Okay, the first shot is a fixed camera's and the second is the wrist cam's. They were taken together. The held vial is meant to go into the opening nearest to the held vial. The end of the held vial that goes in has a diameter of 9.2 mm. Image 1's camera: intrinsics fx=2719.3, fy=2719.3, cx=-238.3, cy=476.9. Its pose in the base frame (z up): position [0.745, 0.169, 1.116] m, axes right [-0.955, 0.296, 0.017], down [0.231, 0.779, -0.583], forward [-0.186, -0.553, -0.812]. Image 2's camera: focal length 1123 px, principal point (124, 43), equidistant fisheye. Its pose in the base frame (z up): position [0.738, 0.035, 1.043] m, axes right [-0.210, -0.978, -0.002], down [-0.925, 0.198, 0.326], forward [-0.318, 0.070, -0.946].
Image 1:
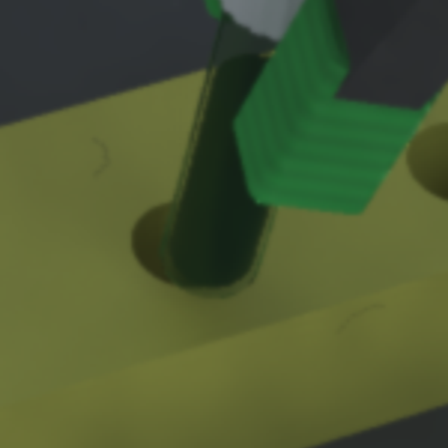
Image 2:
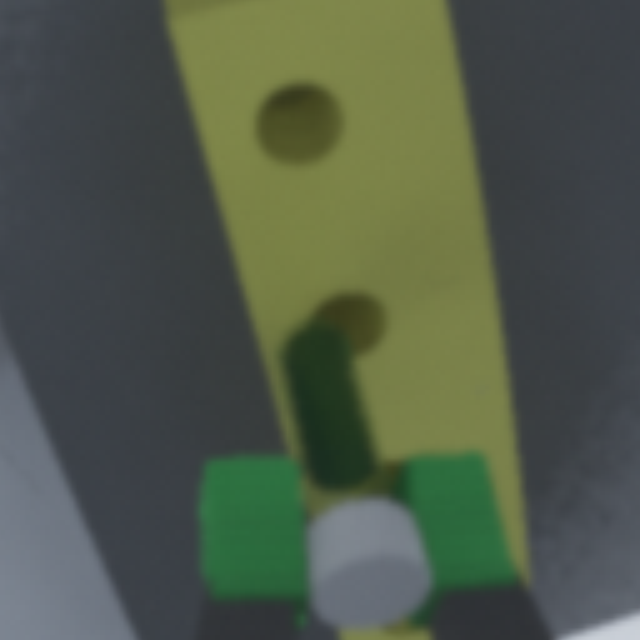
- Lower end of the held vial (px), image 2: (311, 344)
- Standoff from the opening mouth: 3.0 mm

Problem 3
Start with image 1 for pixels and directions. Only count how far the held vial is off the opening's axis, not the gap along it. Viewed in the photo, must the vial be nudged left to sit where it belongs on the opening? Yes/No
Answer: Yes

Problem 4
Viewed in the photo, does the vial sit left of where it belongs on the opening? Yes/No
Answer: No
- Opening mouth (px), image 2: (347, 326)

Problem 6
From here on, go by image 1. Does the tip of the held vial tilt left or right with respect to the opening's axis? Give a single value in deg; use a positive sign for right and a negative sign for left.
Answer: -1.9

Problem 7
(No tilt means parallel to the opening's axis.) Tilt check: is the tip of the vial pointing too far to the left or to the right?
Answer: left
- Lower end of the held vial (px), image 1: (207, 264)

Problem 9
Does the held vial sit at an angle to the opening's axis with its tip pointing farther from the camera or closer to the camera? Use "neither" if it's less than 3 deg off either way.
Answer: neither

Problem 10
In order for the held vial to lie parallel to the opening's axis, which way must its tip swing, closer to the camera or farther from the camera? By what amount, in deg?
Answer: Farther, 1.3 deg

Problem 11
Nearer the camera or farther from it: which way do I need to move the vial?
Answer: Farther from it.
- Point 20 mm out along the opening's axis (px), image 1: (221, 93)
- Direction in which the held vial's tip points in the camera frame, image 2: [-0.01, -0.36, 0.93]
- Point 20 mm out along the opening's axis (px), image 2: (377, 423)
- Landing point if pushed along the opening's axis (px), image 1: (202, 285)
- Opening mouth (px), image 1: (187, 244)
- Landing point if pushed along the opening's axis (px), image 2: (308, 331)
